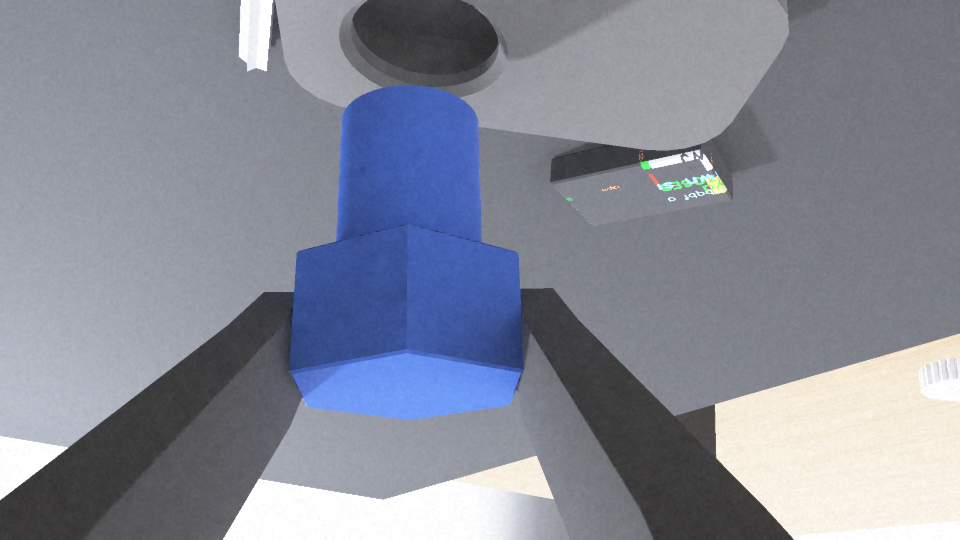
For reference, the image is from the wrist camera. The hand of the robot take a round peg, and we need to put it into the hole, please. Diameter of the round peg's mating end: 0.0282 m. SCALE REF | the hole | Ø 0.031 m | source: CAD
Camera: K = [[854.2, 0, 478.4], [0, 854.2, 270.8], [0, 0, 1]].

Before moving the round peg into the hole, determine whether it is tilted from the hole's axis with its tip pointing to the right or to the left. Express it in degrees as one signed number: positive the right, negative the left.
-7
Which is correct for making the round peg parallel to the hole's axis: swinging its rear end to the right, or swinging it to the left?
left
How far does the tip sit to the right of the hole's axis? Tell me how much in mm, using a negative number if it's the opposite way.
-0.4
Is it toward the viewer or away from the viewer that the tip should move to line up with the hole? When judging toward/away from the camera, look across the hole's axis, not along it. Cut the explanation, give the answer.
toward
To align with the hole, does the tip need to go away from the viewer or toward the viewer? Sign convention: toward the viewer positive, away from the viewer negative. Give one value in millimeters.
5.9
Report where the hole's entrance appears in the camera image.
[423, 49]
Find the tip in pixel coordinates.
[410, 125]
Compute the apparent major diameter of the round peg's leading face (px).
137 px
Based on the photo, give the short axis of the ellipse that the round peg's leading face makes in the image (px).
75 px
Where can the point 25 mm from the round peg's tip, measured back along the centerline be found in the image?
[409, 234]
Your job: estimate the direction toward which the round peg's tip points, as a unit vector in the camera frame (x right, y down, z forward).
[-0.03, -0.92, 0.39]
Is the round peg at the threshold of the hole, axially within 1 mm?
no
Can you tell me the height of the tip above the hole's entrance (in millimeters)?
15.1 mm
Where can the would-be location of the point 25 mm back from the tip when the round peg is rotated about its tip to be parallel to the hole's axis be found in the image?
[394, 233]
